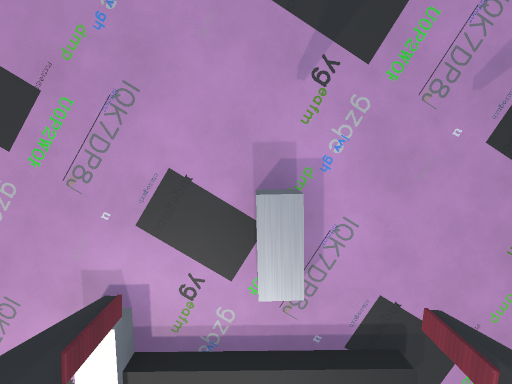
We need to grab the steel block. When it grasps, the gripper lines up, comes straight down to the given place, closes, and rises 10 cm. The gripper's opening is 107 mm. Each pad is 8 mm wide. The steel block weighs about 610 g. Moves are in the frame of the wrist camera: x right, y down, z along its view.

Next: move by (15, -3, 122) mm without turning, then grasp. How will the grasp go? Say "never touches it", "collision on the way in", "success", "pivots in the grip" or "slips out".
success

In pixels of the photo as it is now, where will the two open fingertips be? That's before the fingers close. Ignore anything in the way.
(212, 240) and (353, 247)

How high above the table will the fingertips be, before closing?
12 mm

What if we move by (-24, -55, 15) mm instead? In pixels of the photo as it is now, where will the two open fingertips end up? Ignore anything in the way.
(78, 154) and (343, 168)

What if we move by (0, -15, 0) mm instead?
(122, 263) and (422, 277)

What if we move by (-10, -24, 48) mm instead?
(143, 223) and (350, 233)
